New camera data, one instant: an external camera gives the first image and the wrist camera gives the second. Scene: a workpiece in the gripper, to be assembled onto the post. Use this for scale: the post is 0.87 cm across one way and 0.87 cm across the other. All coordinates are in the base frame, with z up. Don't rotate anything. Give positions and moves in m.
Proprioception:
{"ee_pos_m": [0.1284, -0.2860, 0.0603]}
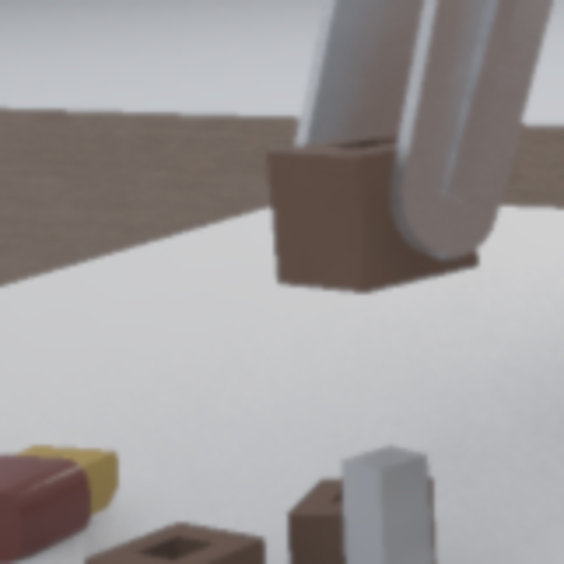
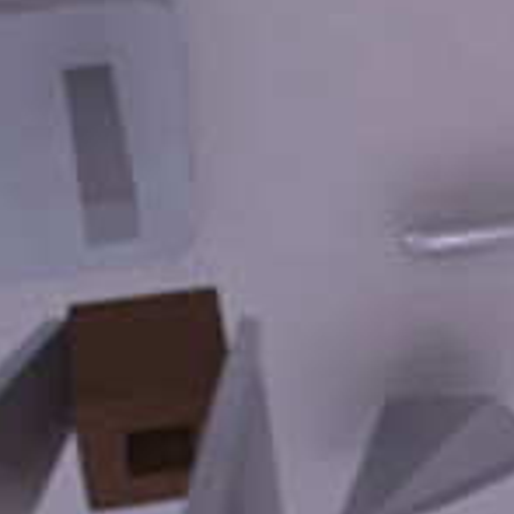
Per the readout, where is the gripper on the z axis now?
0.0603 m
